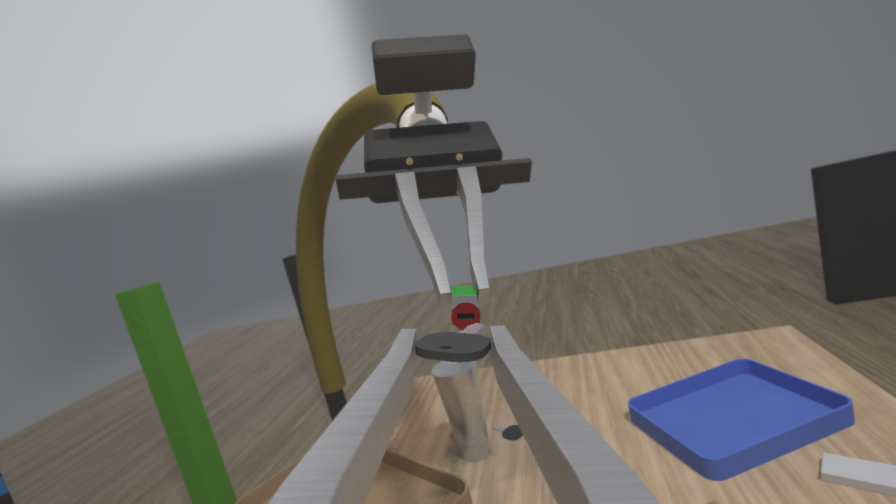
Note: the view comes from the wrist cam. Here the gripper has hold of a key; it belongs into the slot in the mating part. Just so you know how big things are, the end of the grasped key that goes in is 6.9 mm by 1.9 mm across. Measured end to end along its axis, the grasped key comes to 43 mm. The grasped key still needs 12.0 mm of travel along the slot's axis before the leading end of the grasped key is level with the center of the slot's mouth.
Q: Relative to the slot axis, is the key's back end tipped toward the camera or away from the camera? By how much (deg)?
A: 8.7° toward
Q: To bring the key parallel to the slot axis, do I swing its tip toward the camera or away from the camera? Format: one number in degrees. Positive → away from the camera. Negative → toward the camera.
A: -8.7
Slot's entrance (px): (465, 316)
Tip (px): (478, 325)
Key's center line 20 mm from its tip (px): (463, 337)
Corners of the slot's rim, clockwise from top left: (457, 313), (474, 313), (474, 319), (457, 319)
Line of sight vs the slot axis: 18.4°
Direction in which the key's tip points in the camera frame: [0.34, -0.08, 0.94]
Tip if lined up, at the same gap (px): (467, 325)
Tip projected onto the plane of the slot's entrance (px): (476, 316)
